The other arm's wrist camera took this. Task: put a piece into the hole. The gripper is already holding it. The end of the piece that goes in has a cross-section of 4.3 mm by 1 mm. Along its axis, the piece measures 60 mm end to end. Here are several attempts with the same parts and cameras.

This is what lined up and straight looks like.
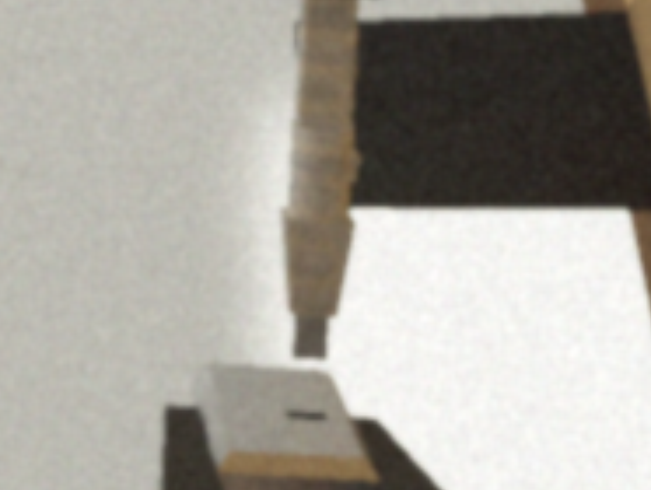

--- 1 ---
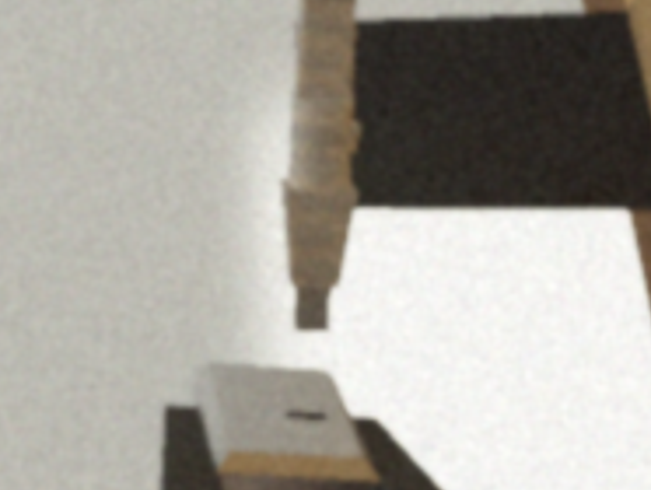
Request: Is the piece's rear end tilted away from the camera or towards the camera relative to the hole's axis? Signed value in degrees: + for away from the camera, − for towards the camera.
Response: 0
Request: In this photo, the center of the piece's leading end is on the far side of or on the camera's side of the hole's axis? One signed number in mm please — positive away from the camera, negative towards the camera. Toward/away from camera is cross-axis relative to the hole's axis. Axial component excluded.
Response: 0.0
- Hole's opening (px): (306, 415)
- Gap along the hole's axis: 10.1 mm

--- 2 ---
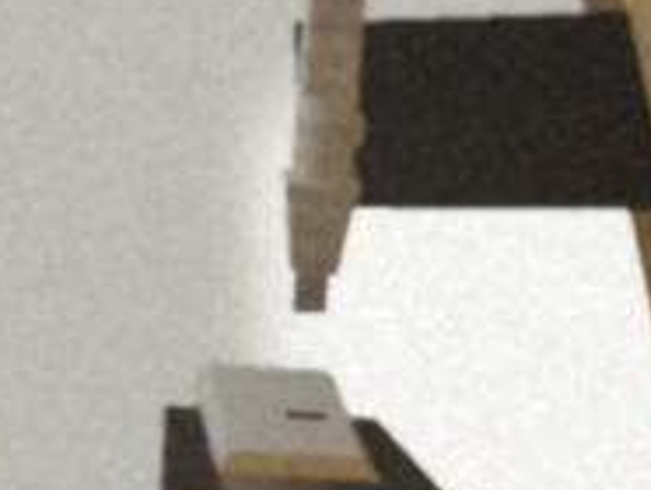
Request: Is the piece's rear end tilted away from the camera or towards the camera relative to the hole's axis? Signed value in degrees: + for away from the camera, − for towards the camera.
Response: -7
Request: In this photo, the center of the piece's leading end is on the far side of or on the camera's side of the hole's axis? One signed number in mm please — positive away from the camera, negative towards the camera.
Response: 1.6
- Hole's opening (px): (306, 415)
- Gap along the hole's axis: 11.4 mm

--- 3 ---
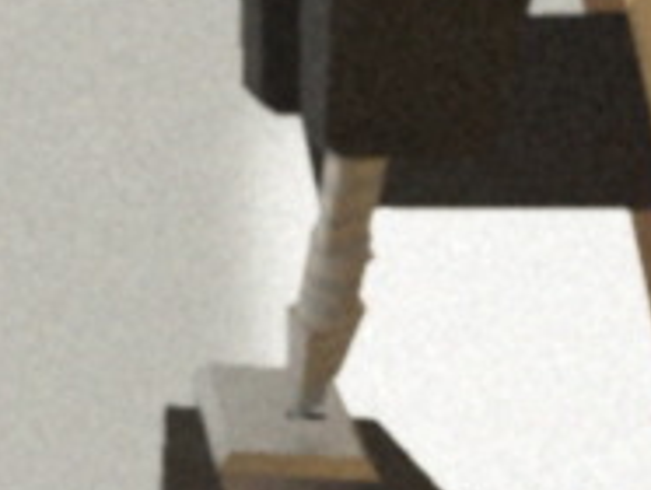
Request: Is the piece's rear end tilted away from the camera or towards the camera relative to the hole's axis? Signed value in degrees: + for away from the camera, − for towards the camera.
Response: -26
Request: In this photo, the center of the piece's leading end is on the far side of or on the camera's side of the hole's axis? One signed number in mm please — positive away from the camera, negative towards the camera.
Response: -2.4
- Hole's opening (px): (306, 415)
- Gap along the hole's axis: 2.0 mm

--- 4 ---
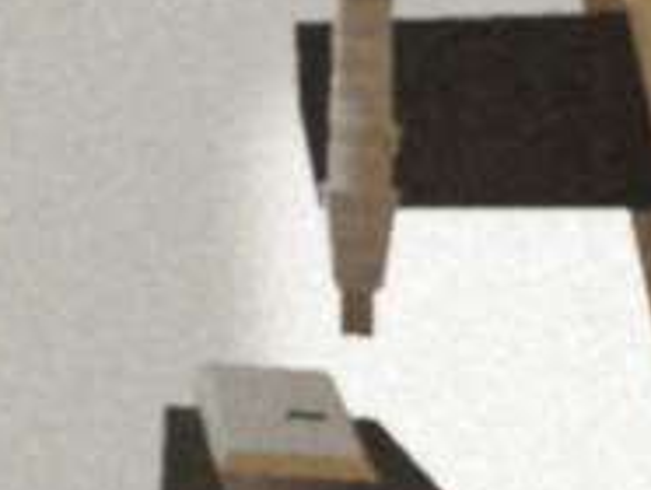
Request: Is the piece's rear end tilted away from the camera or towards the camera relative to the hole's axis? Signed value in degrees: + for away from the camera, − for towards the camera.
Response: 5
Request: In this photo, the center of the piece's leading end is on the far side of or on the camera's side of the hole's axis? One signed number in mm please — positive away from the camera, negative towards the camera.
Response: 1.4
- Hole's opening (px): (306, 415)
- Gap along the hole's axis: 9.6 mm

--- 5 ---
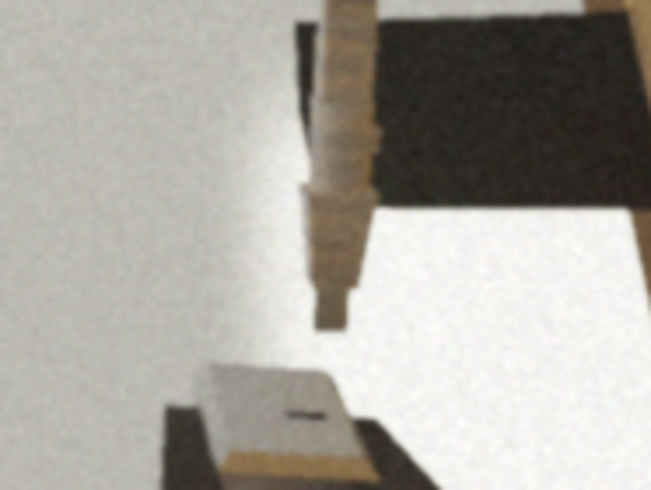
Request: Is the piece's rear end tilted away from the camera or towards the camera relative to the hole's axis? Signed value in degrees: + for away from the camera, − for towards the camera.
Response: -1
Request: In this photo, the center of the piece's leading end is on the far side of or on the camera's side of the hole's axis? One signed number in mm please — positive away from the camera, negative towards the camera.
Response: 0.5
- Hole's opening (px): (306, 415)
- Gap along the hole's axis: 10.0 mm

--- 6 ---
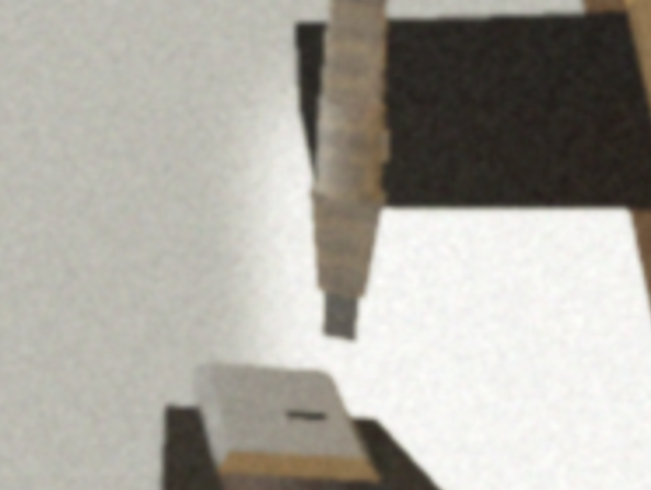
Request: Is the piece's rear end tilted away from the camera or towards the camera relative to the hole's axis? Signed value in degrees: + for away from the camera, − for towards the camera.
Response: 0
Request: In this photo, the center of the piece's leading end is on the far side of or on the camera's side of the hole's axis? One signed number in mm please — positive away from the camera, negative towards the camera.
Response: -1.3
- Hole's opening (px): (306, 415)
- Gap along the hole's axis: 10.2 mm

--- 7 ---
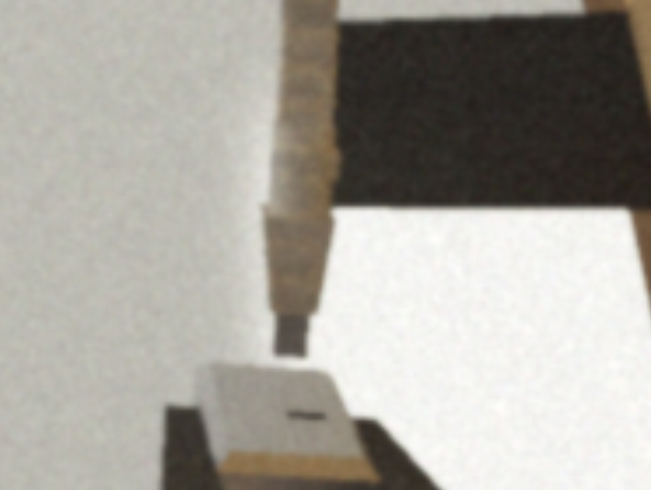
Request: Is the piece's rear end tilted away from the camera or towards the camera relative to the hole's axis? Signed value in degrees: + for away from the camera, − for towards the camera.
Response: 0
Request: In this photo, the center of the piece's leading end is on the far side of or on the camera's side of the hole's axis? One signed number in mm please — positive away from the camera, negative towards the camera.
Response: -0.5
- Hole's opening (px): (306, 415)
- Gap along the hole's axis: 6.8 mm
